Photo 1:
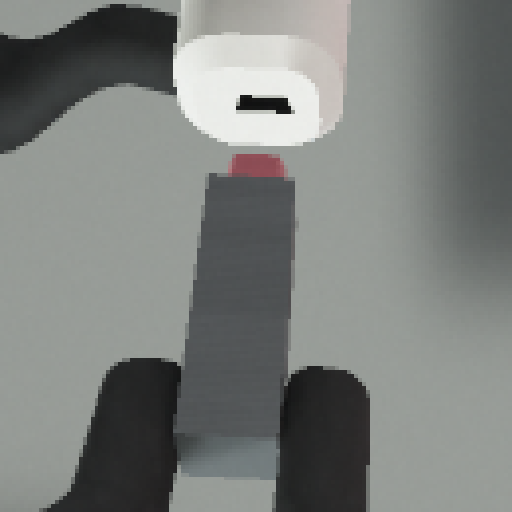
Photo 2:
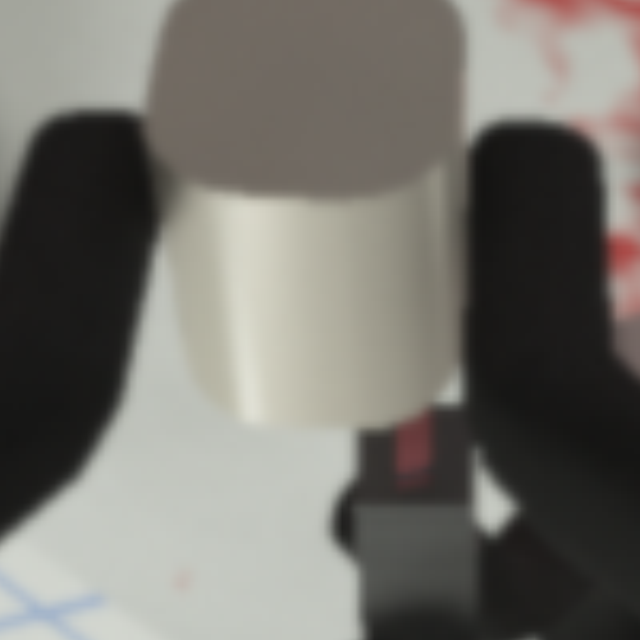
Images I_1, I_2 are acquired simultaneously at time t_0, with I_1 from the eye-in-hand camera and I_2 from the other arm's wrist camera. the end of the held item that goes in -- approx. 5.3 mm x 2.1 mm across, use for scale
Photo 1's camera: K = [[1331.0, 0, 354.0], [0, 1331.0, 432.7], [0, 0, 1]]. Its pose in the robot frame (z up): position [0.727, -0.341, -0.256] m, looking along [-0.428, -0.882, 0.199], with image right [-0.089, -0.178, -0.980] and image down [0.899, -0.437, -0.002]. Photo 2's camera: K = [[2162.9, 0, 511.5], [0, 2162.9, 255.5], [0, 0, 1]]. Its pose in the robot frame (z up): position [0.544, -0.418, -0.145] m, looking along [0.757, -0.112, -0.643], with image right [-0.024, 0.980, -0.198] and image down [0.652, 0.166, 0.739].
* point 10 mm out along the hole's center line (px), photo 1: [255, 187]
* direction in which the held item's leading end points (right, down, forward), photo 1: [0.05, -0.90, 0.44]
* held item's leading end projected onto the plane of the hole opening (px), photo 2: [409, 318]
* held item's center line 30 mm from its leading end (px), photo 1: [228, 454]
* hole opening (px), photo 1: [263, 104]
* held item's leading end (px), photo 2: [413, 413]
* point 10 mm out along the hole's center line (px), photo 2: [347, 418]
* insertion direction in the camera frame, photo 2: [0.02, -0.62, -0.78]
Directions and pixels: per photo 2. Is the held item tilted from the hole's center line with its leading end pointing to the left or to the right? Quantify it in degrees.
0°
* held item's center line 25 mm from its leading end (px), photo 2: [420, 611]
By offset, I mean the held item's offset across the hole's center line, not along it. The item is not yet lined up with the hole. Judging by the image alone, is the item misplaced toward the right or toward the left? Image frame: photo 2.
Toward the right
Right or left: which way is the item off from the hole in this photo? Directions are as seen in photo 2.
It's off to the right.
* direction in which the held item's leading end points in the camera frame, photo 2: [0.02, -0.62, -0.78]
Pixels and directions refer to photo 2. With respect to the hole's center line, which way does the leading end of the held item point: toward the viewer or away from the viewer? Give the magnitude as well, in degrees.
0°
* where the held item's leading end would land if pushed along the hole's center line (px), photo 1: [265, 76]
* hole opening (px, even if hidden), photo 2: [340, 321]
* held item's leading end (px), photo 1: [257, 160]
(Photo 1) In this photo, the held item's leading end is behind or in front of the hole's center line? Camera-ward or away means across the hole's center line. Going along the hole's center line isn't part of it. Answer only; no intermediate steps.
in front
